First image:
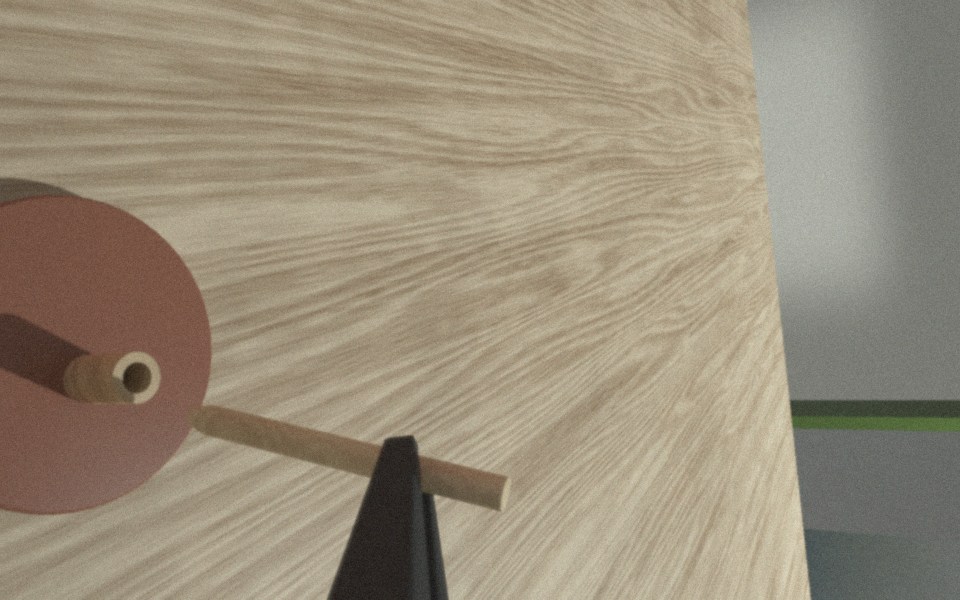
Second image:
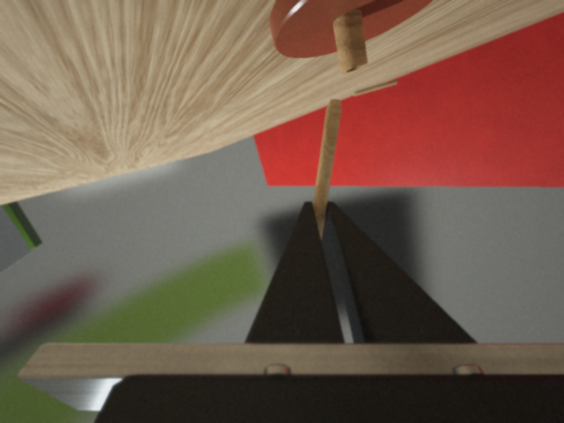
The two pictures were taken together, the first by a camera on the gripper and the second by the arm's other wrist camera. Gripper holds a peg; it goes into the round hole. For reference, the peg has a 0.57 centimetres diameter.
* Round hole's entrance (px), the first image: (137, 377)
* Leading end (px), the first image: (193, 416)
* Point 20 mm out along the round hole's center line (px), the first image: (207, 375)
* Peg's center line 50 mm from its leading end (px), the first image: (443, 478)
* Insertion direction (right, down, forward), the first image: [-0.86, 0.07, 0.51]
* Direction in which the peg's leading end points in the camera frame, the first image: [-0.95, -0.16, 0.28]
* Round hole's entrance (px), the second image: (354, 68)
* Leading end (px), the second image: (335, 99)
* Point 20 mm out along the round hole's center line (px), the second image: (362, 124)
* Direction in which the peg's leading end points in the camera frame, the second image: [0.09, -0.95, -0.29]
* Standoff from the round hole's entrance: 9 mm
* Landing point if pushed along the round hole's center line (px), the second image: (331, 74)
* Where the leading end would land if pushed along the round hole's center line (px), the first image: (164, 415)
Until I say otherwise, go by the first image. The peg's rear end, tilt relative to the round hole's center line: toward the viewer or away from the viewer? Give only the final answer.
Away
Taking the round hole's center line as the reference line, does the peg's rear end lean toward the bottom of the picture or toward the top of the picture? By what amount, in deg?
Down, 12°
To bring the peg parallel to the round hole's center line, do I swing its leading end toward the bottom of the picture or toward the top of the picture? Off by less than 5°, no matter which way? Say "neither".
Down
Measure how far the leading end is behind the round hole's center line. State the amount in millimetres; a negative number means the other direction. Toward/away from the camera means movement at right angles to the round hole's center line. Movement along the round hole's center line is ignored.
6
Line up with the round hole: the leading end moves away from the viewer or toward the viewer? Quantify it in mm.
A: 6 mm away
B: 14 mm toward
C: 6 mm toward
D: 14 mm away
C
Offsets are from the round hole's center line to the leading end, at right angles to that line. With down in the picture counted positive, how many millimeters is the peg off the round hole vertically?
7 mm
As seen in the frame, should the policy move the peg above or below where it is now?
Above
